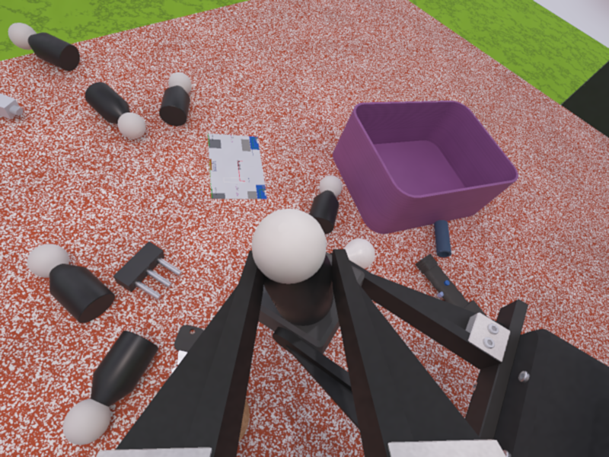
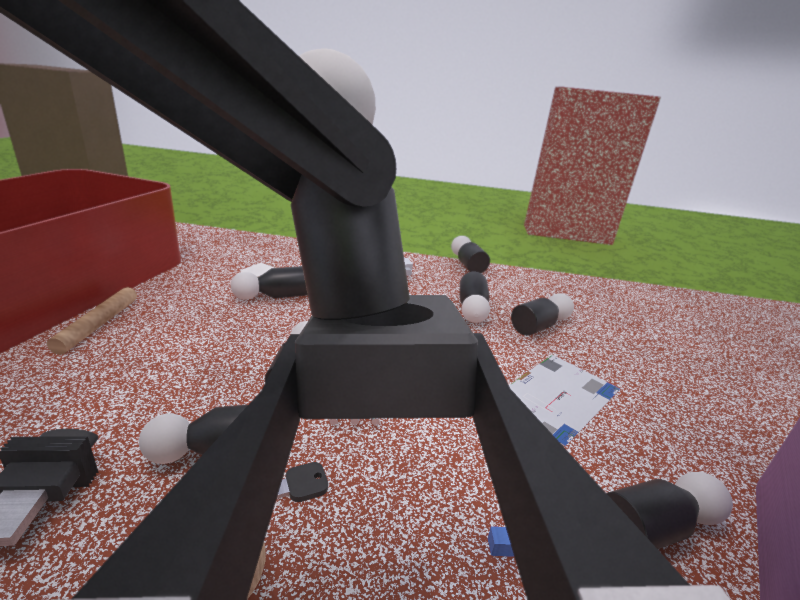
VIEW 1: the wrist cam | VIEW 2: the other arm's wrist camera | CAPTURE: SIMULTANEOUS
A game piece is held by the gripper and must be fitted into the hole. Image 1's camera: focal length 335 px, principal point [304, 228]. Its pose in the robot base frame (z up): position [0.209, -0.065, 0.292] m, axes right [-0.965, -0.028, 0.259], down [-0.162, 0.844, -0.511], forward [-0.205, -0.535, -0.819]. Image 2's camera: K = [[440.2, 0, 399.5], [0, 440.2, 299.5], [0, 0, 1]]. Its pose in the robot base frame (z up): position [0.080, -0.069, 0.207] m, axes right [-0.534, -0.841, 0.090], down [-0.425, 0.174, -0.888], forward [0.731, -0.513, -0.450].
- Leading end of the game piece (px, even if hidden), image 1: [304, 296]
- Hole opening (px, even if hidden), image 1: [304, 284]
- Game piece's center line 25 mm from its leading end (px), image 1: [298, 276]
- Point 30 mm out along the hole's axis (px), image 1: [305, 250]
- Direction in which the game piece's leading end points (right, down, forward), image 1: [0.09, 0.49, 0.87]
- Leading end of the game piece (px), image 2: [361, 306]
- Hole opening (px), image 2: [385, 312]
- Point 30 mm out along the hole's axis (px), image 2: [384, 204]
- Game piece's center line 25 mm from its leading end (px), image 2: [345, 214]
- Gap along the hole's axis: 2.7 mm
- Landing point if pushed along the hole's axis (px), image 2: [361, 316]
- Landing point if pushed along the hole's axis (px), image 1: [304, 298]

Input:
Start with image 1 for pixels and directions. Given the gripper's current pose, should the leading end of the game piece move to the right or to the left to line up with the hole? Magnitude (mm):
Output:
0.1 mm right

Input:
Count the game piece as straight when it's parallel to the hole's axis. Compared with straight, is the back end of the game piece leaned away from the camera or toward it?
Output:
Toward the camera

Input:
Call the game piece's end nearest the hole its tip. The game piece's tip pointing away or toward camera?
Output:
away

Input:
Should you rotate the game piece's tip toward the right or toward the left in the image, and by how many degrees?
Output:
Toward the left, 5.7°

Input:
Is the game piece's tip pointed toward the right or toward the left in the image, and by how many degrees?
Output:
Toward the right, 5.7°

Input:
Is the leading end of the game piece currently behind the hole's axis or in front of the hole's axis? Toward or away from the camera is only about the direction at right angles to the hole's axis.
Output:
In front

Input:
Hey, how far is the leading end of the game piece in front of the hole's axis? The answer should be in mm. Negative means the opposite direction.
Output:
7.6

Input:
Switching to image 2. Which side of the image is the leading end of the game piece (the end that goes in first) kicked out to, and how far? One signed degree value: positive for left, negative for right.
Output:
-8.5°
